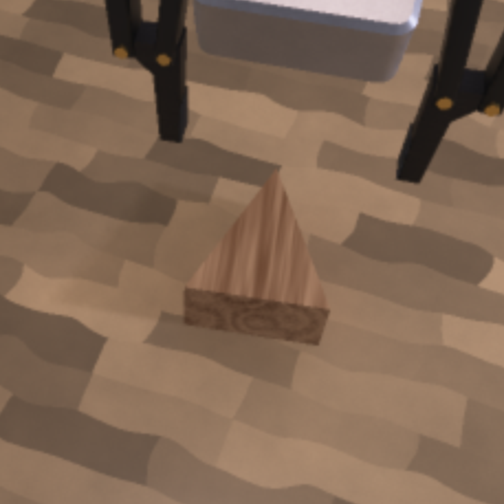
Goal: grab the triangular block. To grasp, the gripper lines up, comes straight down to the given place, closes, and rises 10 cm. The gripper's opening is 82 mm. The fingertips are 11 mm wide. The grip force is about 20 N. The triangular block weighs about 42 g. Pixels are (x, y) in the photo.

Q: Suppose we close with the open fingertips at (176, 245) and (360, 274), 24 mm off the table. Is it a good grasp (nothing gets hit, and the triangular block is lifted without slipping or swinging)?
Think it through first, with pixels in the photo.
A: Way in: clear.
The fingers overlap it by 7 mm from their tips.
Width at the pads: 44 mm
Once gripped, the pads press on it about 25° from head-on.
Weight: about 42 g
Center of mass: (260, 272), 1 mm horizontally from the middle of where it's gripped
The pads can hold that.
Answer: Yes.
